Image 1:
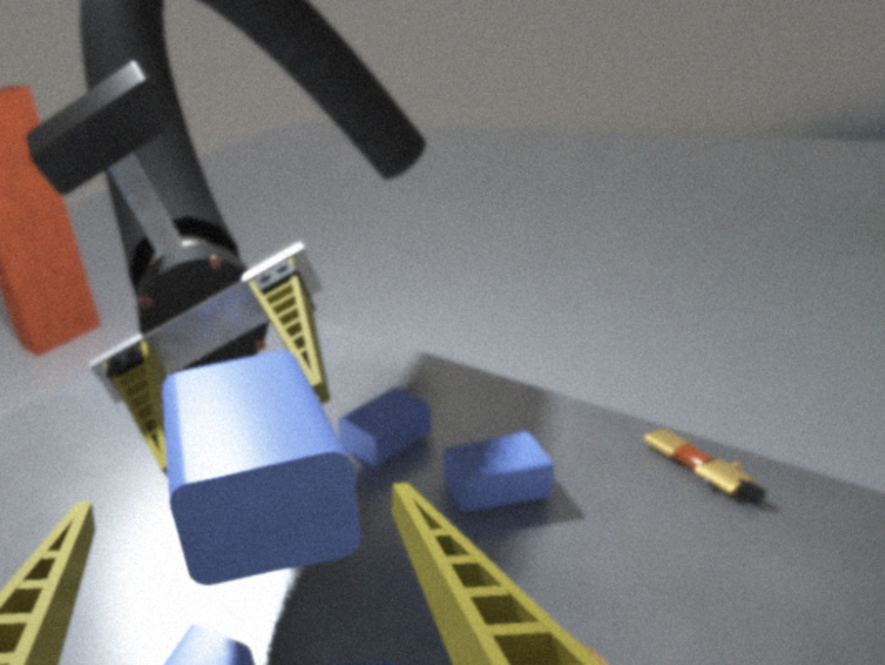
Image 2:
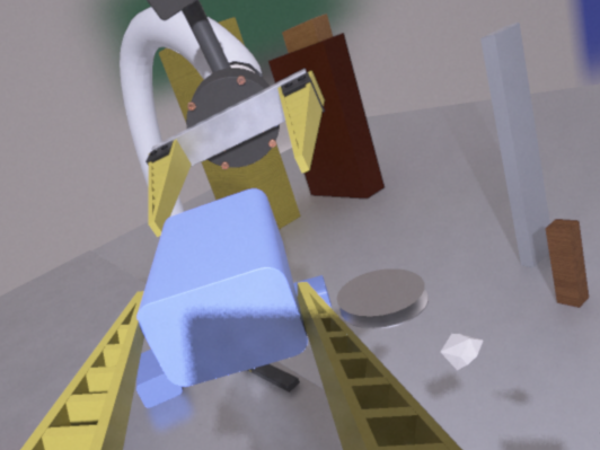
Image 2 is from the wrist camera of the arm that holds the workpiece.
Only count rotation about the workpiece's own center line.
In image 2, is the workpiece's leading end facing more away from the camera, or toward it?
Away
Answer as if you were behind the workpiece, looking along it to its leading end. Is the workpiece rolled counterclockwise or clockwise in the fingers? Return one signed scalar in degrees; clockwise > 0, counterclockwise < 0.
-17.7
